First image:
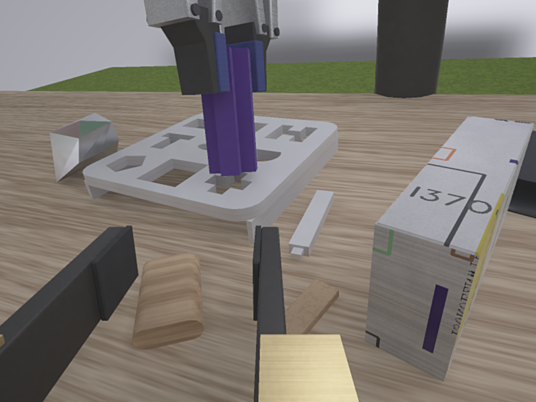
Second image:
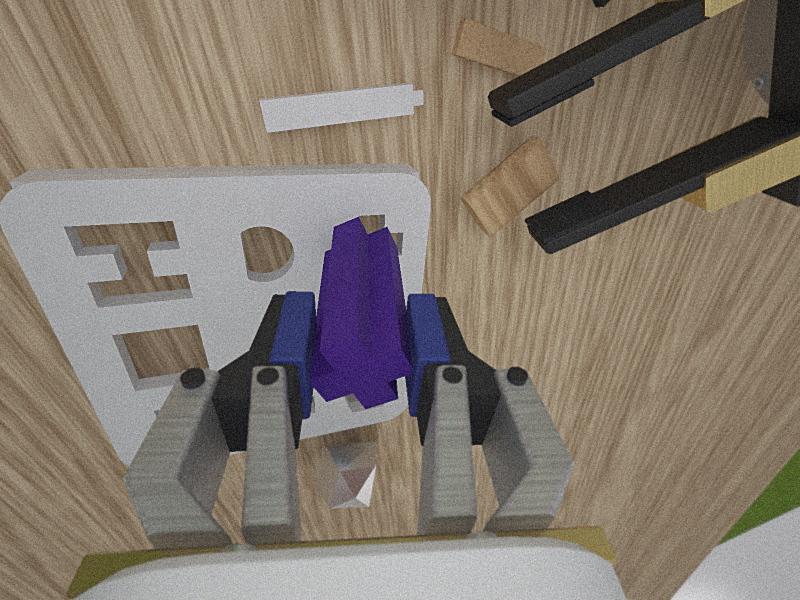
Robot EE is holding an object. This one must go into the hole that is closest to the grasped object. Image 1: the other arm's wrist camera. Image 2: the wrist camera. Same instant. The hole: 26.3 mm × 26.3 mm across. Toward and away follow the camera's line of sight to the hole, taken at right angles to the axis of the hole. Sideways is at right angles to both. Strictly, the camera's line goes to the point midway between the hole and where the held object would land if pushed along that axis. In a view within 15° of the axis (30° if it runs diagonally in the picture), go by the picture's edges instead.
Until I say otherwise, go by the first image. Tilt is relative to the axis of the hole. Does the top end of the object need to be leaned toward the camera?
Yes
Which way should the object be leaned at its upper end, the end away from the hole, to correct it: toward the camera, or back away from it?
Toward the camera
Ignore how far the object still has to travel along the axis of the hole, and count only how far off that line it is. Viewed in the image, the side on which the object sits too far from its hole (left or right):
Right
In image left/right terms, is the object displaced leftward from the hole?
No
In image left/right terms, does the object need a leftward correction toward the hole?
Yes
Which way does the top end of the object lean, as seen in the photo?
Right
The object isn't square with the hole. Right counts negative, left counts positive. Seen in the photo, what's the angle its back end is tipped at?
-4°
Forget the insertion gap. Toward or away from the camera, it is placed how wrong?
Too far away from the camera
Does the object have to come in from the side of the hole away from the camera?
Yes
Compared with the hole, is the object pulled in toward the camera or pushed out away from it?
Pushed out
